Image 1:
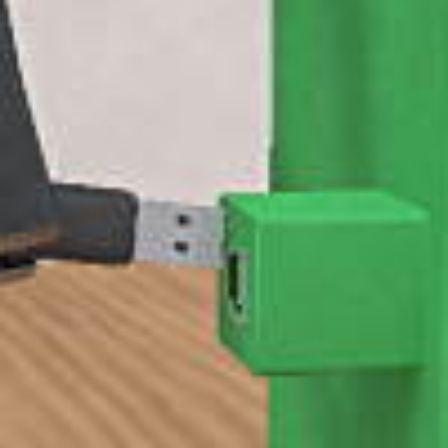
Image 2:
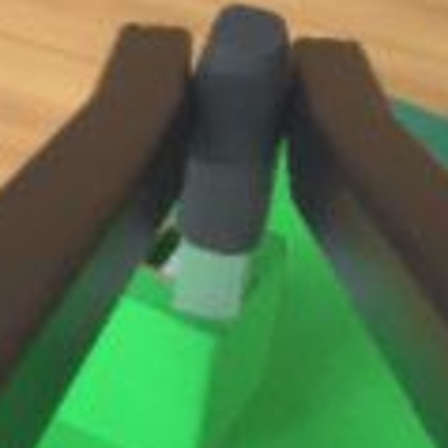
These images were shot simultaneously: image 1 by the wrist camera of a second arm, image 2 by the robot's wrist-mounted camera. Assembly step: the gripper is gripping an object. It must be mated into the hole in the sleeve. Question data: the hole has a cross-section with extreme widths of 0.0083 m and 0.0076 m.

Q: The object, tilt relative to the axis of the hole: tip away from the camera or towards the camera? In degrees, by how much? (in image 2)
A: away, 7 degrees
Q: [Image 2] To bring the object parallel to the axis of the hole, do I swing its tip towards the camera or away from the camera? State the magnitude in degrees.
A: towards, 7 degrees
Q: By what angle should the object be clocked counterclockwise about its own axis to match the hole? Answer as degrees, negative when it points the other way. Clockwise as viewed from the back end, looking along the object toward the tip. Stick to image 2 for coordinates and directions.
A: -10
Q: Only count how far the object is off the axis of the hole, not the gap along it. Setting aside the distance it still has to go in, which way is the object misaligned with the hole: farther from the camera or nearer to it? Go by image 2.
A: Nearer
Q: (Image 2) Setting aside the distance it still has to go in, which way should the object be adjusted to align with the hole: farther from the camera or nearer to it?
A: Farther
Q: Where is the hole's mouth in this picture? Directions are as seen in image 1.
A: [235, 282]
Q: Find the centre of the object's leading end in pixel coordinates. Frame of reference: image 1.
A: [218, 238]
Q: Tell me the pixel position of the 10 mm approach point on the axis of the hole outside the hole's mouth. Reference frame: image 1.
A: [160, 284]
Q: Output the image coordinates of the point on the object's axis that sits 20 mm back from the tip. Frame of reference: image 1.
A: [68, 222]
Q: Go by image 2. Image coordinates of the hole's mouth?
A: [180, 254]
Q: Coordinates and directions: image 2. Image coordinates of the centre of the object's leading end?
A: [212, 293]
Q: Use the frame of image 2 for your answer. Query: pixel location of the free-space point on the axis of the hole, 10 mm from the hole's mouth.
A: [190, 190]
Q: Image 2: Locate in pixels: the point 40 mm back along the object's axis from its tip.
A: [248, 35]
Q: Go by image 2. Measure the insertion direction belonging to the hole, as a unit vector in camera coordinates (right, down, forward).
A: [-0.15, 0.85, 0.50]
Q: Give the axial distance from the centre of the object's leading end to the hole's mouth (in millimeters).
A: 0.8 mm
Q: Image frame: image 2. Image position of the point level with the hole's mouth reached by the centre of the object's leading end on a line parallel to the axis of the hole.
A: [211, 298]
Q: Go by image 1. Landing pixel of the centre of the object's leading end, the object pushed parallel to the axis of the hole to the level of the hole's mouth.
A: [224, 238]
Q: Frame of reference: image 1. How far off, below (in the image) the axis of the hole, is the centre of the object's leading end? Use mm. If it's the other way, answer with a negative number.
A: -6.0
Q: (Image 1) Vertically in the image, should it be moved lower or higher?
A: Lower
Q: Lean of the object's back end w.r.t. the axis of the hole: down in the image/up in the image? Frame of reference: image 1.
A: up
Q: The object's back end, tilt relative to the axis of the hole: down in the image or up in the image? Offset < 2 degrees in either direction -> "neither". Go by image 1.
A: up
